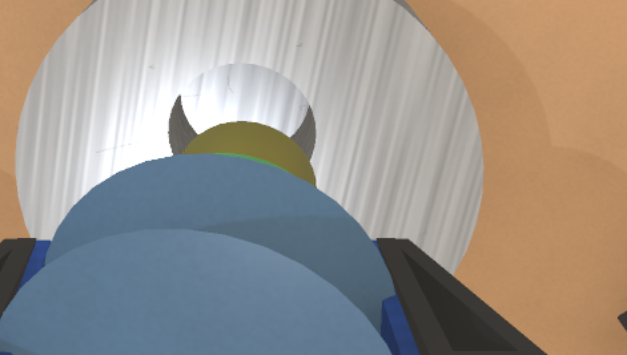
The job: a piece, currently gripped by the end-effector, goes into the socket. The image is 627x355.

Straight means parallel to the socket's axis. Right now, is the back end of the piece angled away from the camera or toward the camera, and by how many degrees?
Away from the camera, 2 degrees
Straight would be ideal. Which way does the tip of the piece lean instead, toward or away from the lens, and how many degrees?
Toward the lens, 2°
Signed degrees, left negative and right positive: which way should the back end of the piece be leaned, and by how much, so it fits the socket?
+5°
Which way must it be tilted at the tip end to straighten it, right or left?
left
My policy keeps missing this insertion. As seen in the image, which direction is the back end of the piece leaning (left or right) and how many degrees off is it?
Left, 5 degrees
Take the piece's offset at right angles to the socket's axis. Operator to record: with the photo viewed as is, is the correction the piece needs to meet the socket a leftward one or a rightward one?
Leftward
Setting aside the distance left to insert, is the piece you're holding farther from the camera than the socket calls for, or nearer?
Farther
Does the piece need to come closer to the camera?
Yes.
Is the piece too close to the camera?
No.
